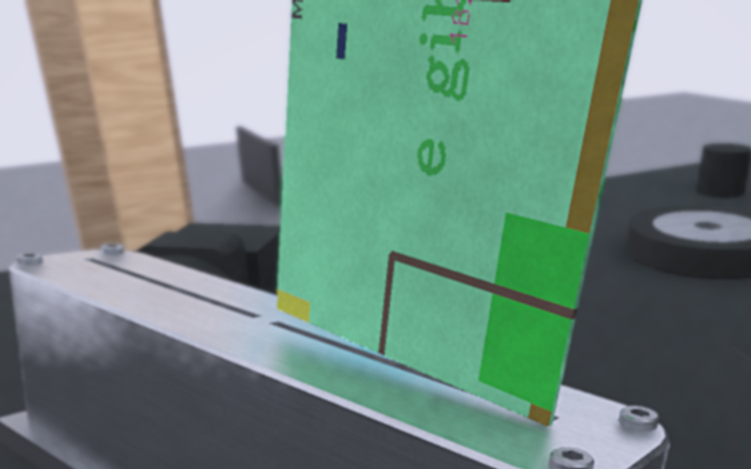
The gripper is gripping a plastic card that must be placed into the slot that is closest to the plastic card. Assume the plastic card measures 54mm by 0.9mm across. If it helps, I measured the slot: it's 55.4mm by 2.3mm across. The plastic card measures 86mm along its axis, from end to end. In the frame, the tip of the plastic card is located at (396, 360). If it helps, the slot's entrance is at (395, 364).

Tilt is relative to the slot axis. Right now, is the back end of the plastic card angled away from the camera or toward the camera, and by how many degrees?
Toward the camera, 2 degrees

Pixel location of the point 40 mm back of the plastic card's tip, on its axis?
(430, 70)

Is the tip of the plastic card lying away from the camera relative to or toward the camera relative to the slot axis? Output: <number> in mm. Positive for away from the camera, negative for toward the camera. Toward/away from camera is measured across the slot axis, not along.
-3

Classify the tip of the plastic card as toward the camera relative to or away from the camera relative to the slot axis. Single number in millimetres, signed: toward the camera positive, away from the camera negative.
3

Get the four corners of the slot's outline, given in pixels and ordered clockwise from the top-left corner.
(268, 323), (278, 321), (559, 417), (550, 421)

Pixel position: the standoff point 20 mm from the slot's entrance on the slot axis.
(405, 232)

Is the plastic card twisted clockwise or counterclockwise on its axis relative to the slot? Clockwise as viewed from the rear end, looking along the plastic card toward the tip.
Clockwise

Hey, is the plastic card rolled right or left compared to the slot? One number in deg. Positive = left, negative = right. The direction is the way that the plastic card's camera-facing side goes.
2

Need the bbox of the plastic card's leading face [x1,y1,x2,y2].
[281, 311, 543, 424]

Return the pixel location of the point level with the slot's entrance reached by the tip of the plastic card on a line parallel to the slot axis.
(395, 370)

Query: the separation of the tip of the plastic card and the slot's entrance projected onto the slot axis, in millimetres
2 mm

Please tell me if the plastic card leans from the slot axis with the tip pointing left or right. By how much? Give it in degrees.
Left, 2°

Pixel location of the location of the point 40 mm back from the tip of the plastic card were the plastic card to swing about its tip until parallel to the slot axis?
(417, 68)
